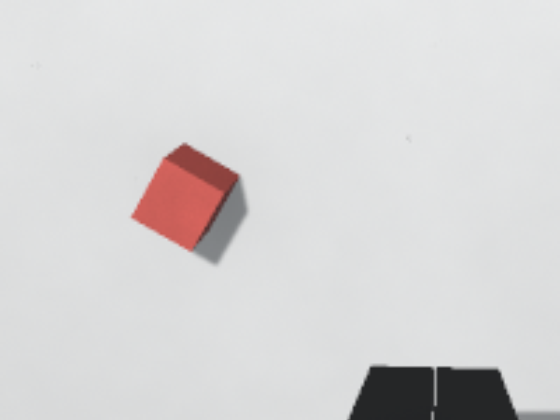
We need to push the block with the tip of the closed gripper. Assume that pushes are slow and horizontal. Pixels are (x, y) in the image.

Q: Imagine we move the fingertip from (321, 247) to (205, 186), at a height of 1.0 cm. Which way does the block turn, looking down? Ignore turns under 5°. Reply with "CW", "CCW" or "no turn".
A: CCW
